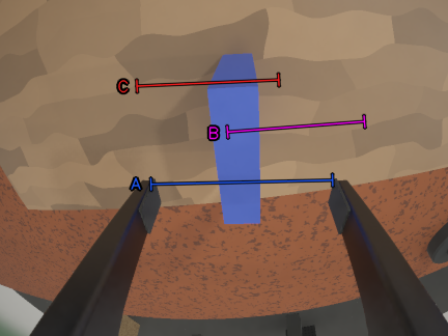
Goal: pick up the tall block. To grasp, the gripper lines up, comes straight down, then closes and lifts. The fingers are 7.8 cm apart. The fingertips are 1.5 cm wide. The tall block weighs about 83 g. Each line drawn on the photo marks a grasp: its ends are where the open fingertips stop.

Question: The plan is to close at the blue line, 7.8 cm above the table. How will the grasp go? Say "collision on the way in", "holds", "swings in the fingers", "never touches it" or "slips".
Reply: never touches it
